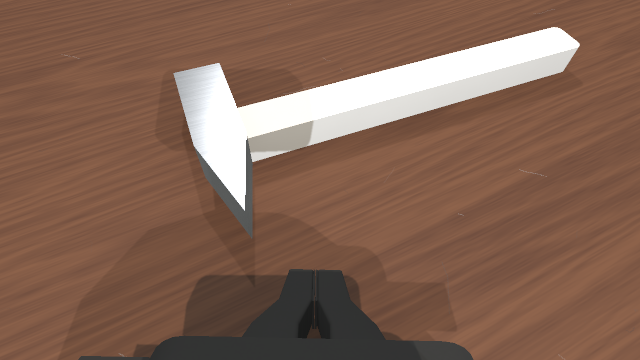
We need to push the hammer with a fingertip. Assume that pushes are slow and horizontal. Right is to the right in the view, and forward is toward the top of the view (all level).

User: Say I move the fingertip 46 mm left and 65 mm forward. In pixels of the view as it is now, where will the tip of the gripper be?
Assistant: [216, 147]

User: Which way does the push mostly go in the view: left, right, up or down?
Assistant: up

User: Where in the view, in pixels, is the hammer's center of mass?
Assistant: [246, 126]

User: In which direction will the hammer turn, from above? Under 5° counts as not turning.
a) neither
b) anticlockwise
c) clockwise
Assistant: c
